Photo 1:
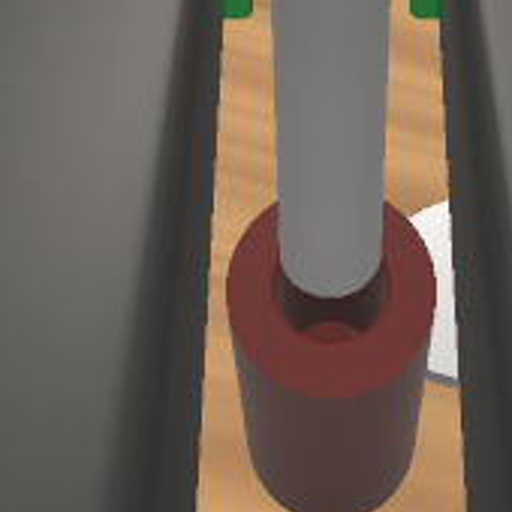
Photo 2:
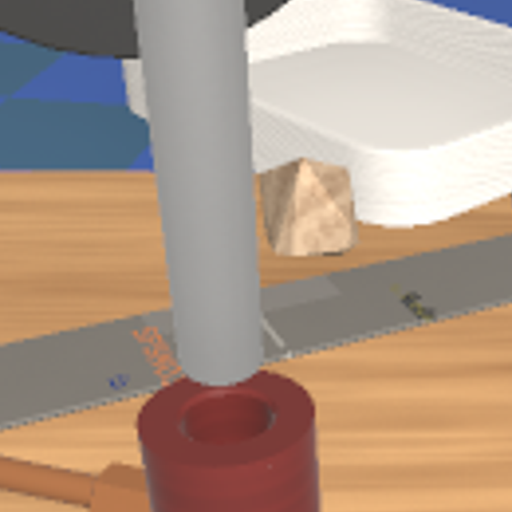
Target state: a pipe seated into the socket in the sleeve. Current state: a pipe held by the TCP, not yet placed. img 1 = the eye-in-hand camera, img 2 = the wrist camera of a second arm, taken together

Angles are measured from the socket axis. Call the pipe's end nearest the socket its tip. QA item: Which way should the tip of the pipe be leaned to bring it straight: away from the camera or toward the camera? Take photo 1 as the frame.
The tip should be leaned 11° away from the camera.
